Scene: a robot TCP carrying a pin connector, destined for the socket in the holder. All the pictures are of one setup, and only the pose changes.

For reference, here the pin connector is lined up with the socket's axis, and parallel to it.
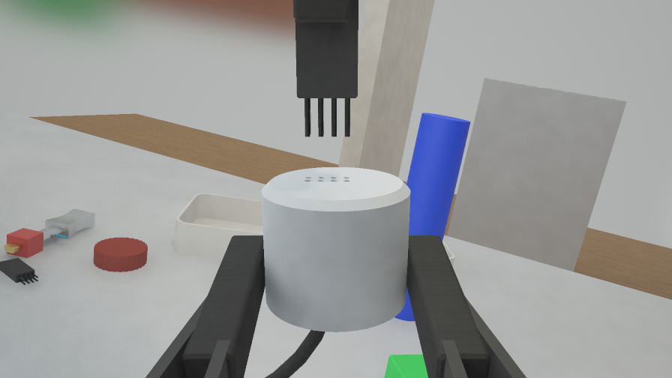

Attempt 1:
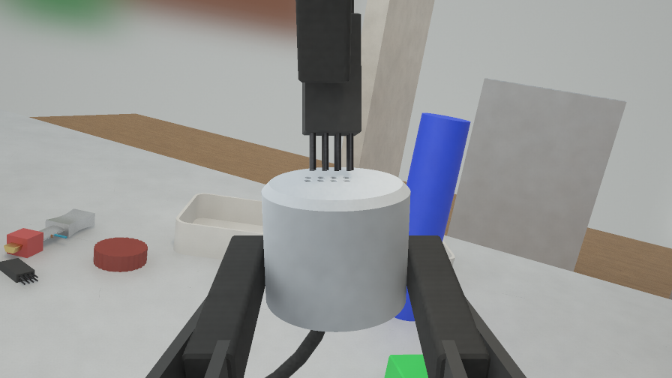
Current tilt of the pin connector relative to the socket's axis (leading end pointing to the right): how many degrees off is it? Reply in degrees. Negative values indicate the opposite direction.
0

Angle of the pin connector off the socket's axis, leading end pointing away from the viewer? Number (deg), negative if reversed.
-16

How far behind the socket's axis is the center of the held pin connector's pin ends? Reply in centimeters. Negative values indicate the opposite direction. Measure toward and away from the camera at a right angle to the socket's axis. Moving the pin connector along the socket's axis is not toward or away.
0.2

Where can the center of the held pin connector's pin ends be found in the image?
[331, 170]

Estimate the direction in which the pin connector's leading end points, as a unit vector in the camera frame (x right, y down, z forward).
[0.00, 1.00, -0.02]

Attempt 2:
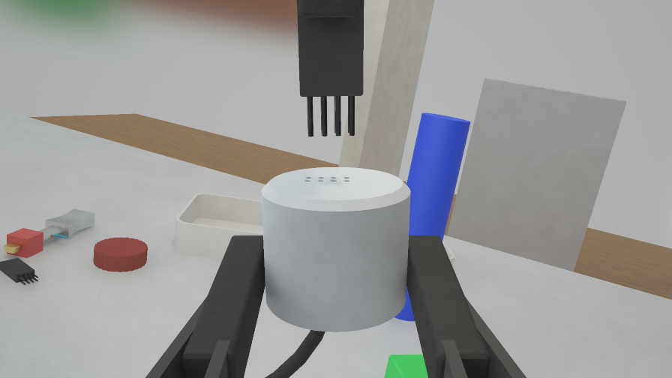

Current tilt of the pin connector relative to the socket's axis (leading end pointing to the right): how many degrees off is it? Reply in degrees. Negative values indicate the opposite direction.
1

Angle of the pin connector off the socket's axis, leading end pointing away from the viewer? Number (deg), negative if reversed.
3

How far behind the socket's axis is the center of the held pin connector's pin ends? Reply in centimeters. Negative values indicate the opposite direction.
-0.3

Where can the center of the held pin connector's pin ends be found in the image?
[331, 134]

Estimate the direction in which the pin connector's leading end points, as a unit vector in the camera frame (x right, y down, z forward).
[0.01, 0.95, 0.31]
